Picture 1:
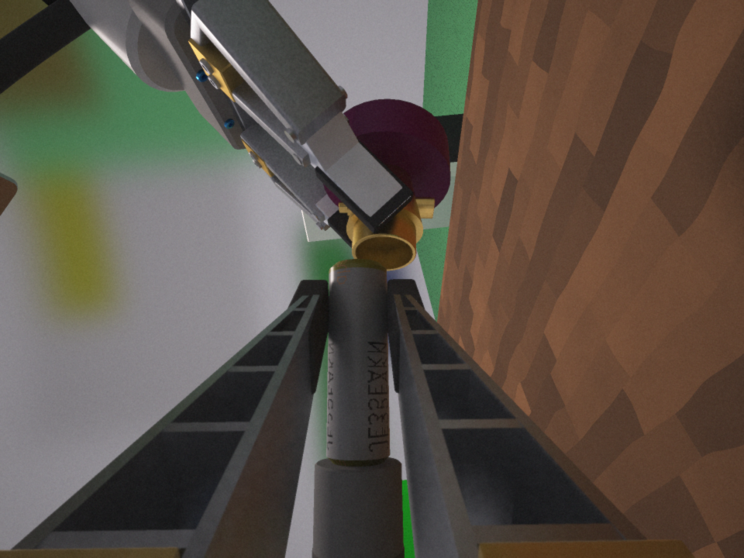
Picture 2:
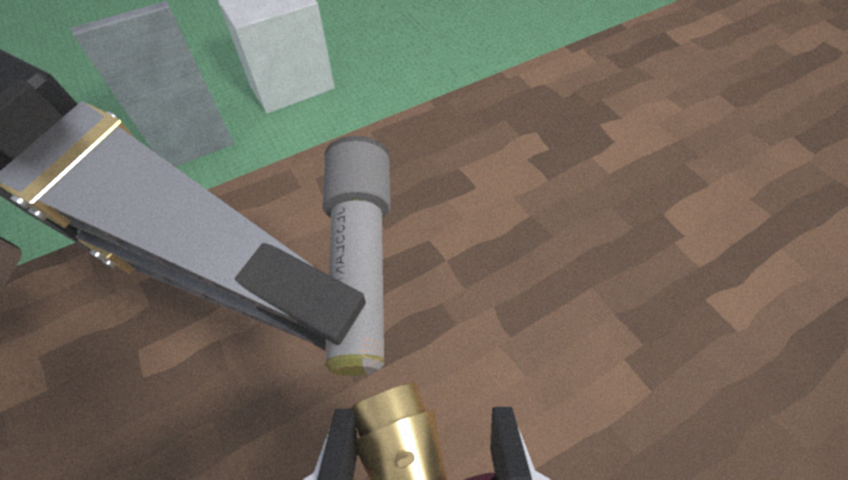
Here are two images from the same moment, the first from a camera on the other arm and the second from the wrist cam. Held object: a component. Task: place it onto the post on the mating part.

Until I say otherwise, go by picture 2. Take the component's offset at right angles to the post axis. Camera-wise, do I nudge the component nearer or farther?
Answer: nearer
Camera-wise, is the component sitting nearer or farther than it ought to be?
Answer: farther
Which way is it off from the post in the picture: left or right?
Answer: Right
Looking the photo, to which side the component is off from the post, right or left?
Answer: Right
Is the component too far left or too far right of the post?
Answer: right
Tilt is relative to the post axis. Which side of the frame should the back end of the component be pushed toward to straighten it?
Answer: Left
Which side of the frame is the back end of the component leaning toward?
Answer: Right
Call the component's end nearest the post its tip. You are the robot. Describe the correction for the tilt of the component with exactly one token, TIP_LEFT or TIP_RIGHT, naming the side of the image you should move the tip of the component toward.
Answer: TIP_RIGHT
